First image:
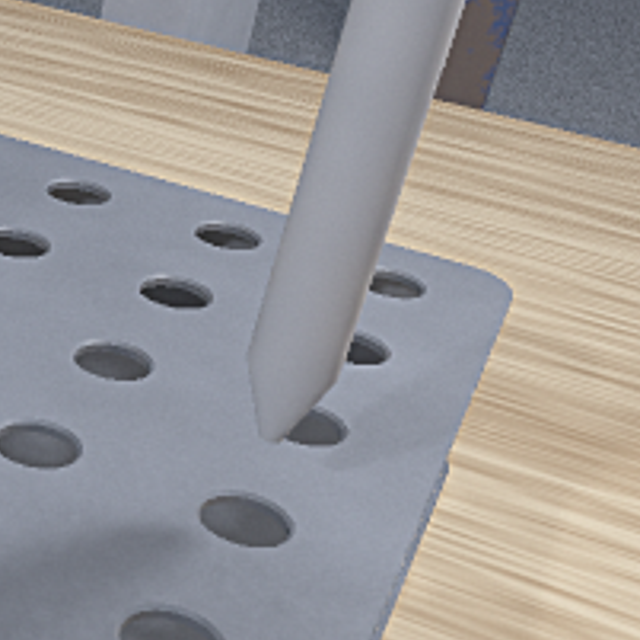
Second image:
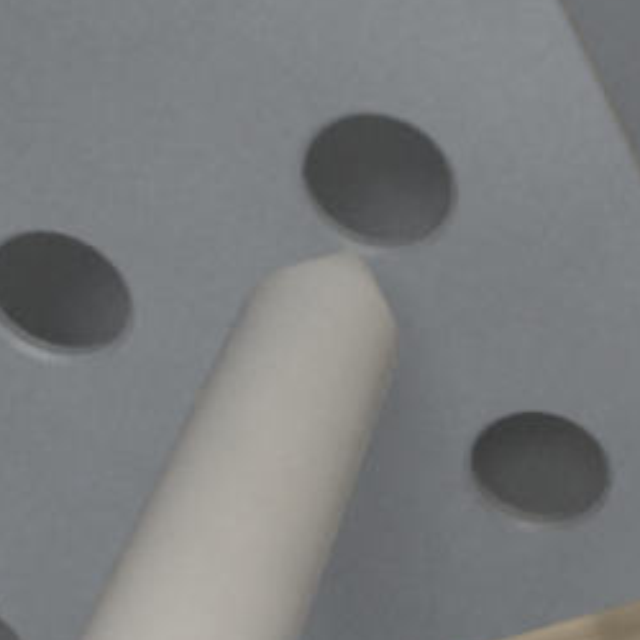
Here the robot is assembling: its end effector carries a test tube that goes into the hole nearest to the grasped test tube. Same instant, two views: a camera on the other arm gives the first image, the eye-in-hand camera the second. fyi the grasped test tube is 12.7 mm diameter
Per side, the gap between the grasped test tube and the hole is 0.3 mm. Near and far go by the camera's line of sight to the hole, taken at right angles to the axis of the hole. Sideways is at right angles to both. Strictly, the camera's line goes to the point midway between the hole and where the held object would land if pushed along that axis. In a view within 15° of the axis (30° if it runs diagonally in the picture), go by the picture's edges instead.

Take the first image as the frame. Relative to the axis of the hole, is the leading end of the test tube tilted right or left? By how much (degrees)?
1.3° left
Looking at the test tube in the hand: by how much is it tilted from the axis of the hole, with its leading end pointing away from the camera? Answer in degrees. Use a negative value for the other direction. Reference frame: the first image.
-2.1
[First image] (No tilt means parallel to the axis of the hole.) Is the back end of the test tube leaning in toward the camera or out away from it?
away
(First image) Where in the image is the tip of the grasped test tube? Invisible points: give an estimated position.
[270, 437]
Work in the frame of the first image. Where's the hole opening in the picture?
[244, 518]
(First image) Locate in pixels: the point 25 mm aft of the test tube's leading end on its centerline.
[320, 276]
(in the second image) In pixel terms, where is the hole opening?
[376, 186]
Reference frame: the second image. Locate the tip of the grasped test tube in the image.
[348, 267]
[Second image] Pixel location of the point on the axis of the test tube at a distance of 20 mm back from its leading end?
[295, 392]
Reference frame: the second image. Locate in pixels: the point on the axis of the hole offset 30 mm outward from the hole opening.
[304, 372]
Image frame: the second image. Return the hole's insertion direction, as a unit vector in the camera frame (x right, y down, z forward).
[0.03, -0.58, 0.81]
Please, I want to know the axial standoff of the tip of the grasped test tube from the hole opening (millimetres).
14.1
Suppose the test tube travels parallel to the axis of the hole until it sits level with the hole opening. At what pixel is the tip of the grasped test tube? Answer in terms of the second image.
[379, 185]
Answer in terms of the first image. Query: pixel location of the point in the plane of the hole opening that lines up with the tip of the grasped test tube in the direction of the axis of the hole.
[246, 518]
